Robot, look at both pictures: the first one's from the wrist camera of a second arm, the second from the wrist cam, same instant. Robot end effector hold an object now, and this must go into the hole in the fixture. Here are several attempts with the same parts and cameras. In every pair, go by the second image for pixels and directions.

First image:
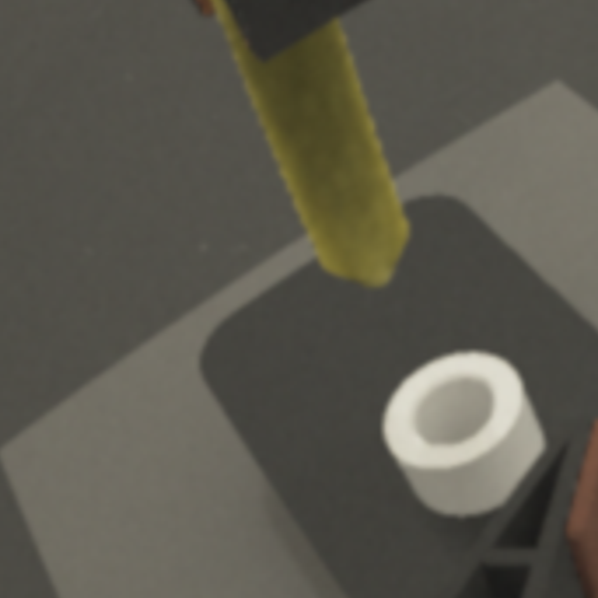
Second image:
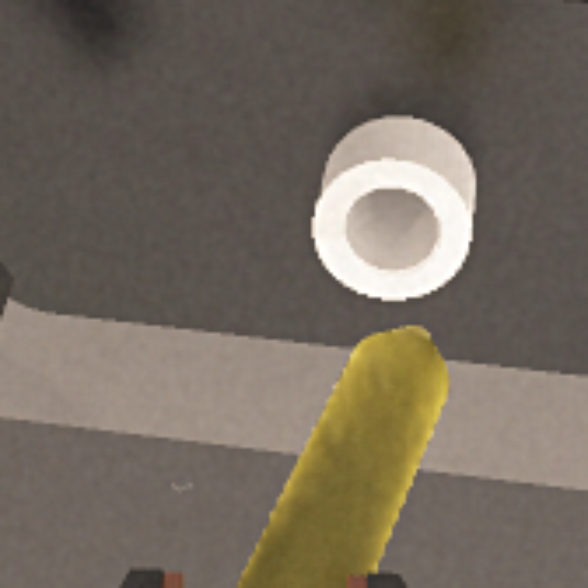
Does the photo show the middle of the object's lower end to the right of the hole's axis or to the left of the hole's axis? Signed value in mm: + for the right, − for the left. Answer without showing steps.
5
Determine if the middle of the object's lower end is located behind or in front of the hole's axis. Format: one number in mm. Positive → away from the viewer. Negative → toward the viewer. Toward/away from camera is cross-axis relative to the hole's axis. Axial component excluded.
-1

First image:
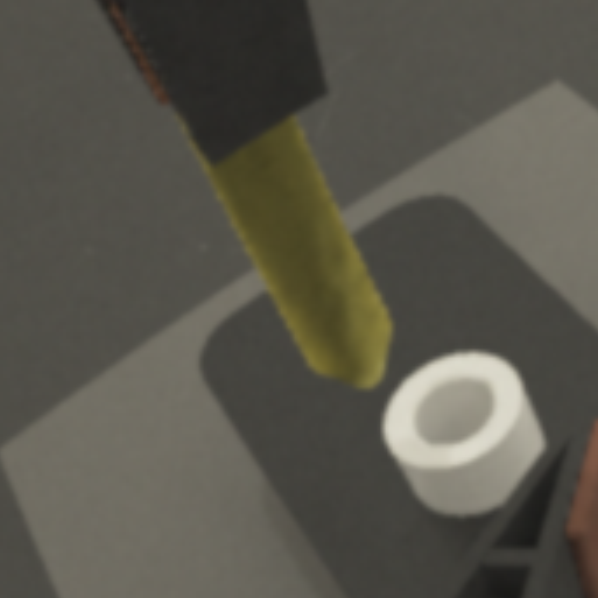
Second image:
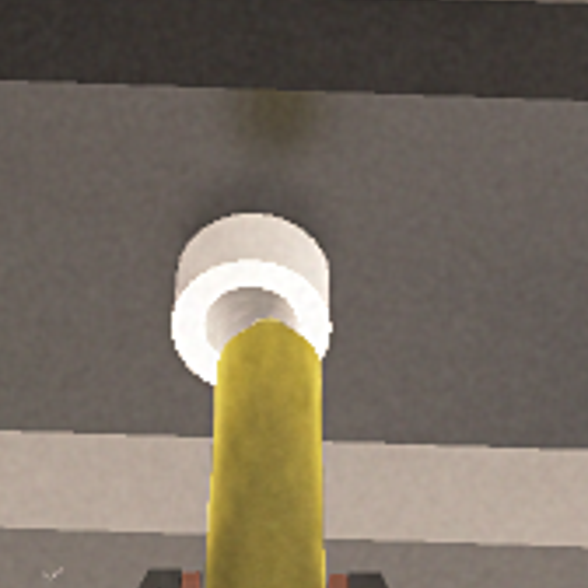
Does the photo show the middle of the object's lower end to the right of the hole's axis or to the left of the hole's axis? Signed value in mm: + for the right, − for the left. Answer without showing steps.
2
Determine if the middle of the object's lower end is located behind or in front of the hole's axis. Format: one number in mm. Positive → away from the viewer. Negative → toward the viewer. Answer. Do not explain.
-7
